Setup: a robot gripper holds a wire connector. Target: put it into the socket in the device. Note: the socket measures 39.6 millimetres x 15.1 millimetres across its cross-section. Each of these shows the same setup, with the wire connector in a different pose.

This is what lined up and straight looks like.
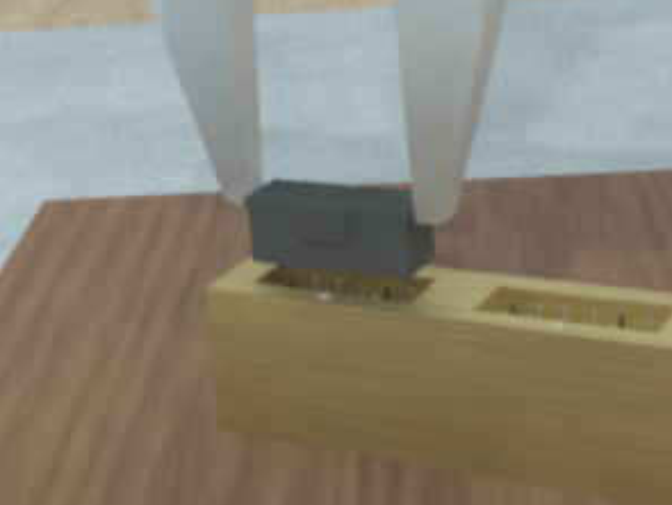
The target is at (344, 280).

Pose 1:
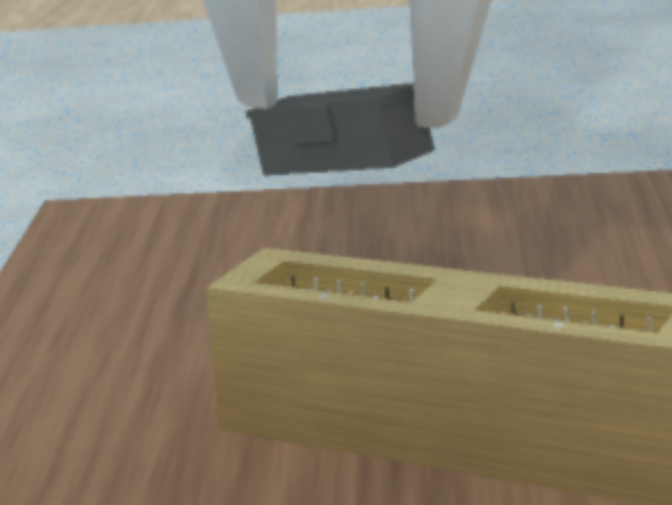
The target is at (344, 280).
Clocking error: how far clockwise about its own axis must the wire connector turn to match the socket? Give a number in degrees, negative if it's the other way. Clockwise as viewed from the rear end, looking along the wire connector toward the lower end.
-14

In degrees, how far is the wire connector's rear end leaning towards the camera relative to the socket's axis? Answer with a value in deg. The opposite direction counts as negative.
-8
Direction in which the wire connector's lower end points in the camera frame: [0.22, 0.97, 0.05]
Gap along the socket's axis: 29 mm

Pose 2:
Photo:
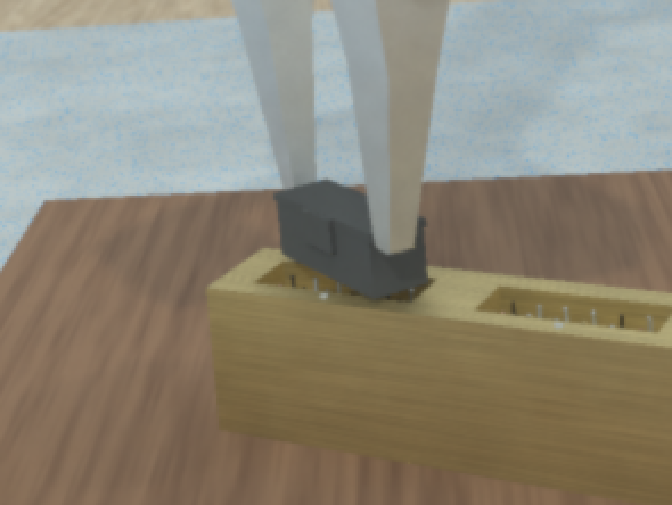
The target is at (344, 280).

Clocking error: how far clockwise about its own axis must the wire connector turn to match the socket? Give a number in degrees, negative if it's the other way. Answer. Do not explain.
-31

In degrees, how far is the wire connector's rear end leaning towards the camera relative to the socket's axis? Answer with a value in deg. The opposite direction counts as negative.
0
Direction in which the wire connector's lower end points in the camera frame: [0.10, 0.98, 0.19]
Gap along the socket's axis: 1 mm

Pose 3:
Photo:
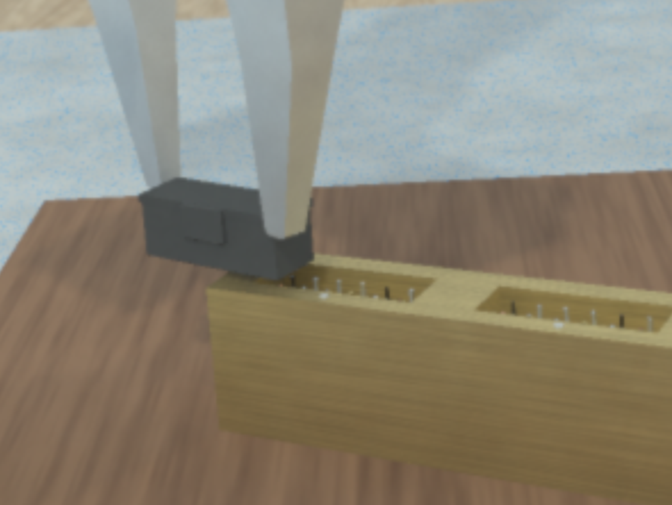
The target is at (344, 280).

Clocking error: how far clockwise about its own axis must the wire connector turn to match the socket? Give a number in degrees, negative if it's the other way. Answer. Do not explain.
-9

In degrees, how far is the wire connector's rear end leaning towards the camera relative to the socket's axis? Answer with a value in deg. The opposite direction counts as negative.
0
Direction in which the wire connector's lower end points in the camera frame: [0.09, 0.98, 0.19]
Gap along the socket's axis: 2 mm

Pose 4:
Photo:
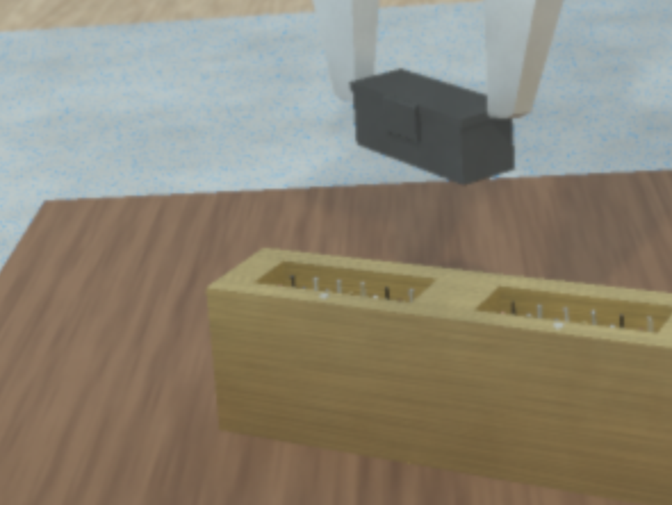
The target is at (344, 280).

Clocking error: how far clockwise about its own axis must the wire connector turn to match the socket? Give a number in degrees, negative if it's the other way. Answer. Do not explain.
-29

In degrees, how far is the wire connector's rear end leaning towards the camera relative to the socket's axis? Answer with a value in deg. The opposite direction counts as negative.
2
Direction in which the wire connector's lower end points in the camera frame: [0.09, 0.97, 0.23]
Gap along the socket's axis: 26 mm

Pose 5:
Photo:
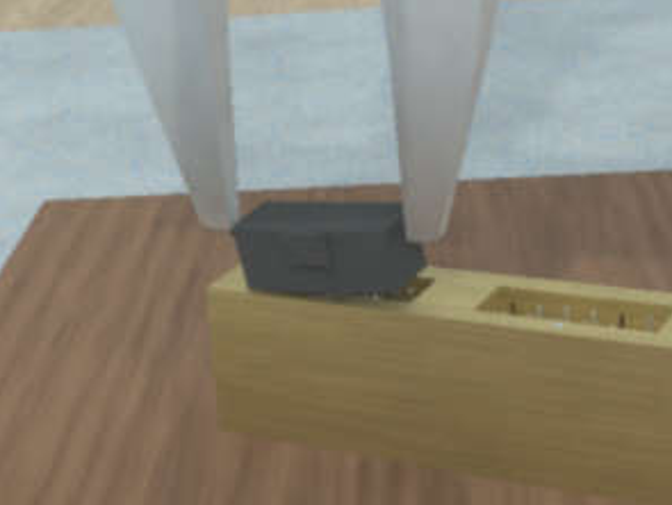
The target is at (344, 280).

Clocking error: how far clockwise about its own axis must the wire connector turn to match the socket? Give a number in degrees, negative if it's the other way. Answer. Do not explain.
-5

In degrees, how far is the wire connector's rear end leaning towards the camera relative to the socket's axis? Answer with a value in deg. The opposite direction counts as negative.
2
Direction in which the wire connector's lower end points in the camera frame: [0.25, 0.94, 0.21]
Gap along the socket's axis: 3 mm

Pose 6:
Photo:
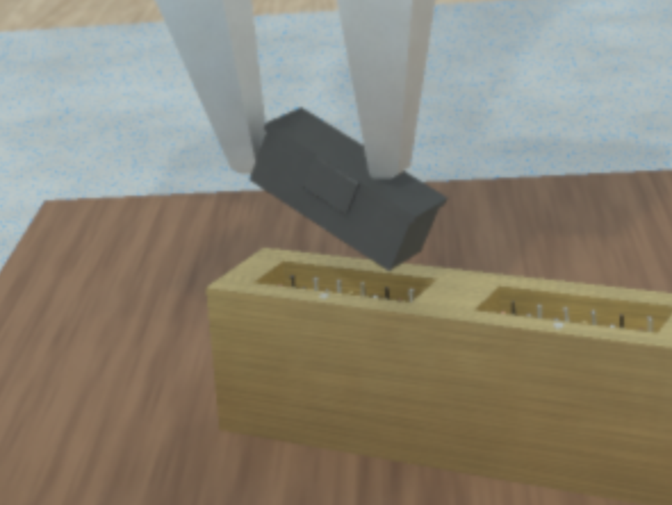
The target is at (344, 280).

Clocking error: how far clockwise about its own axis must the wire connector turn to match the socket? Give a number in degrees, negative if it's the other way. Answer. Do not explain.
-5

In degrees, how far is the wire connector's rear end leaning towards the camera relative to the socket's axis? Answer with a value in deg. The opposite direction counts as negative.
13
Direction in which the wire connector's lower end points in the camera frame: [-0.29, 0.87, 0.41]
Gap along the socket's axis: 16 mm

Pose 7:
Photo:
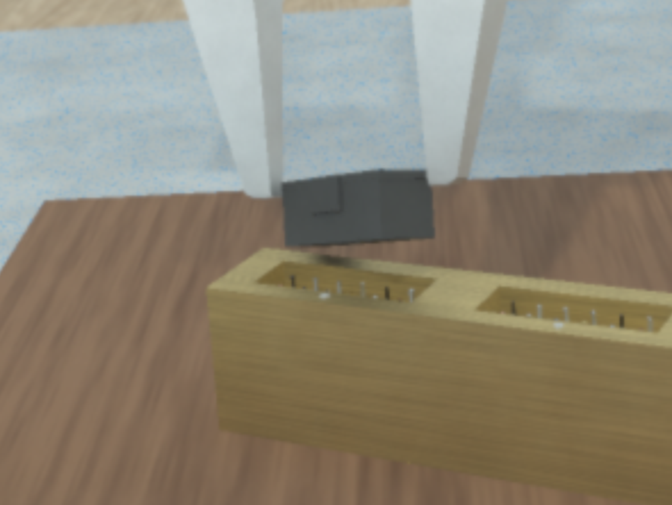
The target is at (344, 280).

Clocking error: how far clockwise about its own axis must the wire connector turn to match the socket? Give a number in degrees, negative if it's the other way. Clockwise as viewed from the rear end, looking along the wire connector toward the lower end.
-28

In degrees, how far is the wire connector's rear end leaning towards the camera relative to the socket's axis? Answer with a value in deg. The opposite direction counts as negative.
-21
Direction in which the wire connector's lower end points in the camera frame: [0.04, 0.99, -0.17]
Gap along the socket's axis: 7 mm
